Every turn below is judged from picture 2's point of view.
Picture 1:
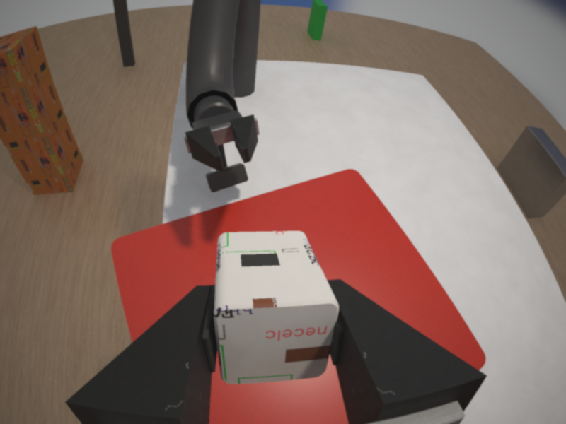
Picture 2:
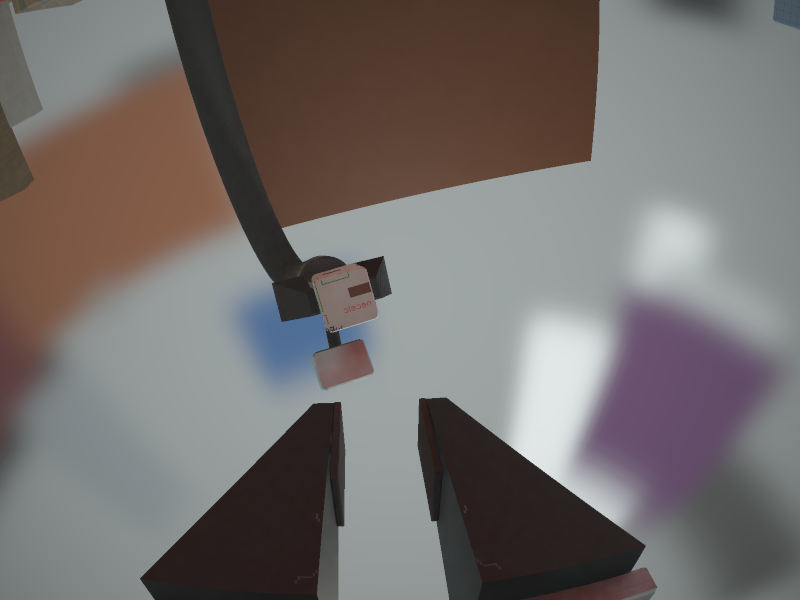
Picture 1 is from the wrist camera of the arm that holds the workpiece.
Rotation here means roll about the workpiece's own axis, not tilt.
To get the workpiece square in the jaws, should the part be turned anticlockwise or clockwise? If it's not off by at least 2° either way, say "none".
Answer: Clockwise
